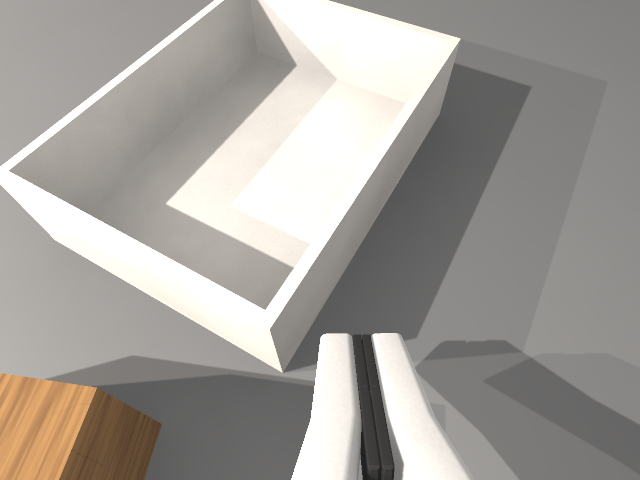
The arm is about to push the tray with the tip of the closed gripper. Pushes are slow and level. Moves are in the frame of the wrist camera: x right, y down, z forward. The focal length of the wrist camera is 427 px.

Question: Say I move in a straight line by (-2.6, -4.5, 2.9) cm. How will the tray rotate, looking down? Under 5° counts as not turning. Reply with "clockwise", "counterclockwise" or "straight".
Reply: clockwise
